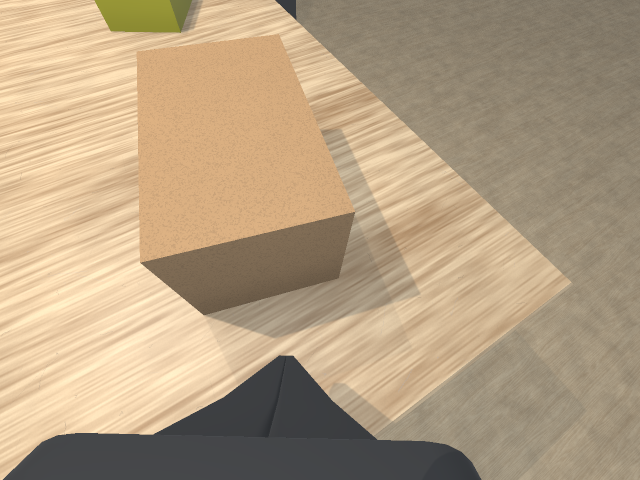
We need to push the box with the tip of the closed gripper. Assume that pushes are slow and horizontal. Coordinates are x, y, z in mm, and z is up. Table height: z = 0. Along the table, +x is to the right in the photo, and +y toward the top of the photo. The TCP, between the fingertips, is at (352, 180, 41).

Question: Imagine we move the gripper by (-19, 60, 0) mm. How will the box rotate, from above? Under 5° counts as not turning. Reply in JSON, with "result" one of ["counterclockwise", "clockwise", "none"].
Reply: {"result": "none"}

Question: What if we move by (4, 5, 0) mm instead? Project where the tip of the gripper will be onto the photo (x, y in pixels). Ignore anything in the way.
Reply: (296, 347)
